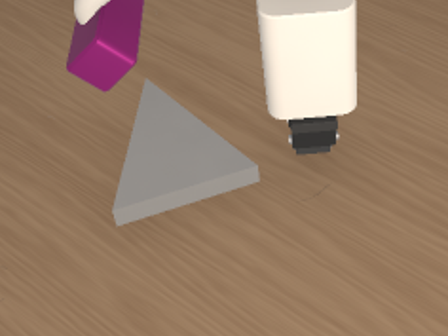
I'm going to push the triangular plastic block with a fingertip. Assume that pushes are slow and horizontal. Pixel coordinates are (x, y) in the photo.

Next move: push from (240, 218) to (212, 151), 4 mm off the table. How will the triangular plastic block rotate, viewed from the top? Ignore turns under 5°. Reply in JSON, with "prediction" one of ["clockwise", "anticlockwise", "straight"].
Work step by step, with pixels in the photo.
In the photo, it goes mostly up.
The center of mass is at (173, 155).
The push's line passes right of the center of mass.
Pushing up, right of the center of mass, turns it counterclockwise.
Answer: {"prediction": "anticlockwise"}
